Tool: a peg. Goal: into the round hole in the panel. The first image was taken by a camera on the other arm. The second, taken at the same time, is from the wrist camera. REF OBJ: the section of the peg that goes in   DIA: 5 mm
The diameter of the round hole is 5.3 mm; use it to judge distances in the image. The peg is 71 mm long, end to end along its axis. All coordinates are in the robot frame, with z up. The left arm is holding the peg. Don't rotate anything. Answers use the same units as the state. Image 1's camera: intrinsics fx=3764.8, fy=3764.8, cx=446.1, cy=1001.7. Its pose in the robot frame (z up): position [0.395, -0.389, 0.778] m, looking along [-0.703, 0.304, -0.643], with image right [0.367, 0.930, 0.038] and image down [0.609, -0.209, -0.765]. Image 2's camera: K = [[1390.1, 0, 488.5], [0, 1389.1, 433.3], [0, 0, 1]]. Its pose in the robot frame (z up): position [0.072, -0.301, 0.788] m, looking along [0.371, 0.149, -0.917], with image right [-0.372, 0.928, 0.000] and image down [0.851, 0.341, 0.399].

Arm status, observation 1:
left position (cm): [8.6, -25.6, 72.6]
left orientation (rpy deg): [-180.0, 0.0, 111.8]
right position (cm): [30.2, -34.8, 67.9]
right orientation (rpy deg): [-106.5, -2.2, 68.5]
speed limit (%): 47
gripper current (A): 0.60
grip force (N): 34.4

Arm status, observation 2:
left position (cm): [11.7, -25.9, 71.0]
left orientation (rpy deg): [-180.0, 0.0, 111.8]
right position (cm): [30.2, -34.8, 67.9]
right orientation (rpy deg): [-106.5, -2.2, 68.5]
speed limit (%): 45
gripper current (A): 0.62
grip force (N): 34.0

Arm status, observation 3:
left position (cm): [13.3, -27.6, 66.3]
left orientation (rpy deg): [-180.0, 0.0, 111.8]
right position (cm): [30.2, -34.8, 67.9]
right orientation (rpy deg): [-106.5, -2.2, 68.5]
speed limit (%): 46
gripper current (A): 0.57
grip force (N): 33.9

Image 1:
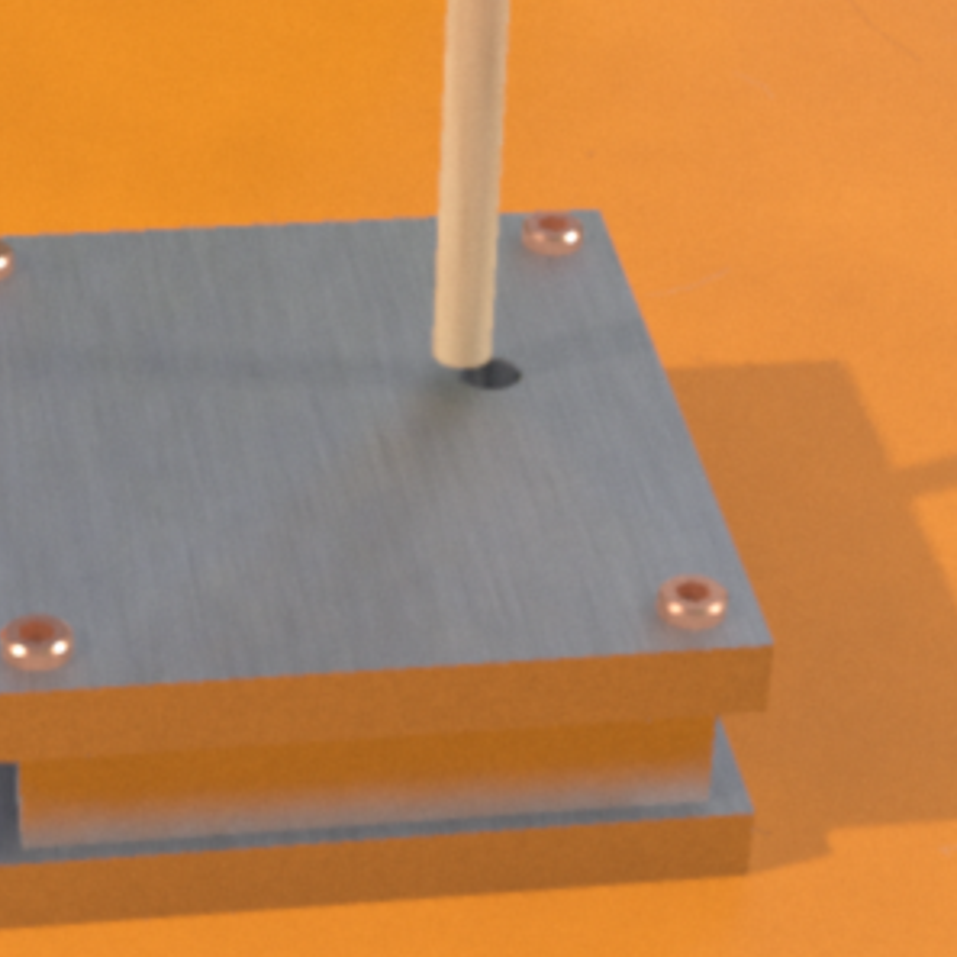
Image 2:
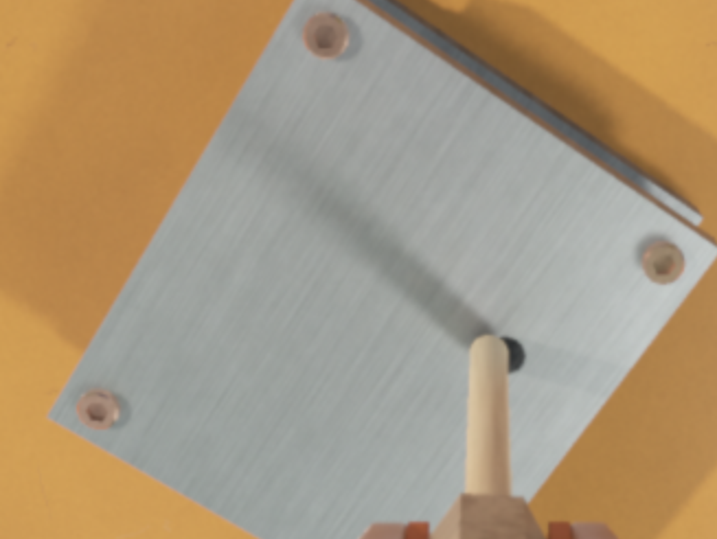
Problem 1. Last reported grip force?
33.9 N
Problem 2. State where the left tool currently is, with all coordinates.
[13.3, -27.6, 66.3]
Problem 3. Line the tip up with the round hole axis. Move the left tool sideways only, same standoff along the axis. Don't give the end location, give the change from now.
[0.0, 0.3, 0.0]
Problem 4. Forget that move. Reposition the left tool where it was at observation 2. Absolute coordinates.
[11.7, -25.9, 71.0]
